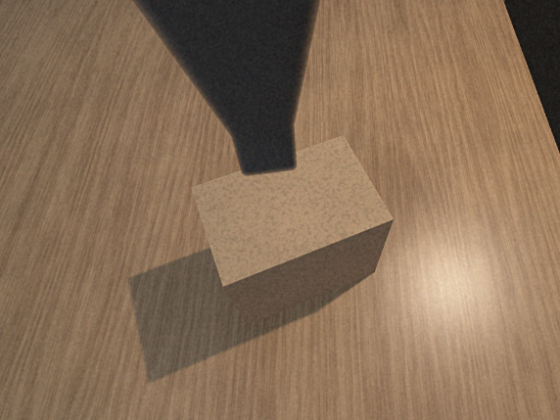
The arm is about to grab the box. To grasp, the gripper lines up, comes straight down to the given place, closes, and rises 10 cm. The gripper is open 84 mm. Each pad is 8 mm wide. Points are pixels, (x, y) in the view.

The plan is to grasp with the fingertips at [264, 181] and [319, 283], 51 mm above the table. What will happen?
It's held firmly, and lifts cleanly.
